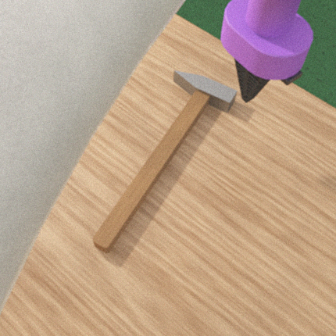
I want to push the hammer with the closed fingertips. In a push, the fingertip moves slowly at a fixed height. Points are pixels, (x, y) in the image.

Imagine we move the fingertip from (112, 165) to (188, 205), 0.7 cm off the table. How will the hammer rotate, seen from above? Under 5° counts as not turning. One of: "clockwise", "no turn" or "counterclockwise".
counterclockwise
